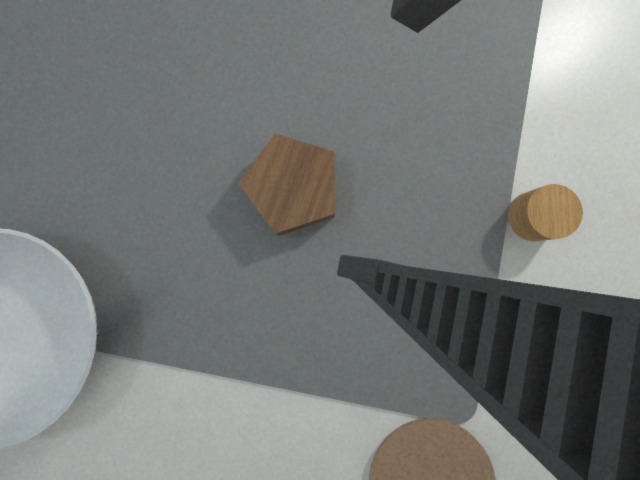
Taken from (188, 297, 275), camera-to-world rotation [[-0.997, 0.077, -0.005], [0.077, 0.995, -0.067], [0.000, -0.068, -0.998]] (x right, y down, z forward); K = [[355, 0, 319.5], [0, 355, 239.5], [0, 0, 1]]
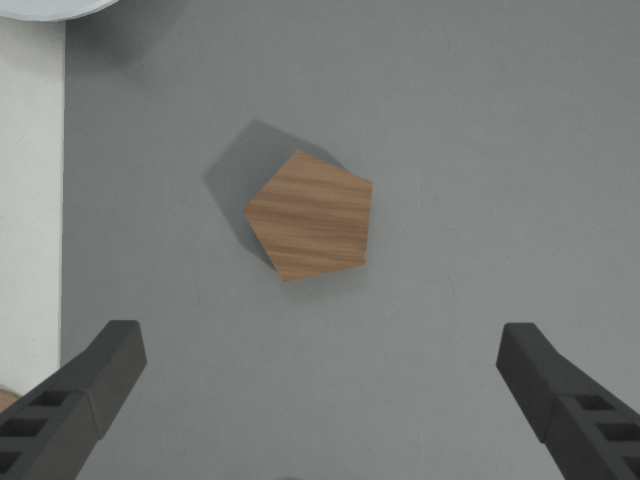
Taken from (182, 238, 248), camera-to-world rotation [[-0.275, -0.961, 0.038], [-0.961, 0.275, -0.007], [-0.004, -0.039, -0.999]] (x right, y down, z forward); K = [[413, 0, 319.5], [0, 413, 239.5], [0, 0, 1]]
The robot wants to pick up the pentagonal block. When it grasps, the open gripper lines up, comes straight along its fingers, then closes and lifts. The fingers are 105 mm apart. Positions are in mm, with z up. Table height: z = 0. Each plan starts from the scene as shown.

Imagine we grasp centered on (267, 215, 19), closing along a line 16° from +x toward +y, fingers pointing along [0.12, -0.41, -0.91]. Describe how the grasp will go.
A finger hits the pentagonal block on the way in.

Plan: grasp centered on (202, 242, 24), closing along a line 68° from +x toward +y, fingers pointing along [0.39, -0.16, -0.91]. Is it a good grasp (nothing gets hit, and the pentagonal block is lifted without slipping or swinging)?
No.

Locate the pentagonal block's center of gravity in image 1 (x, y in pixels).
(292, 186)

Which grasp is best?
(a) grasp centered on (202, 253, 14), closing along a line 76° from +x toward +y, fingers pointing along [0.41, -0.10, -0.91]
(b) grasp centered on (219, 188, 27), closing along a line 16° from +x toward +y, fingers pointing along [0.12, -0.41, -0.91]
(a)

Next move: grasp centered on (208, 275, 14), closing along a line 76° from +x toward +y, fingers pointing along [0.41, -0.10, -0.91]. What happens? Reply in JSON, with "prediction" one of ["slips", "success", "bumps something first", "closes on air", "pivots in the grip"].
{"prediction": "bumps something first"}
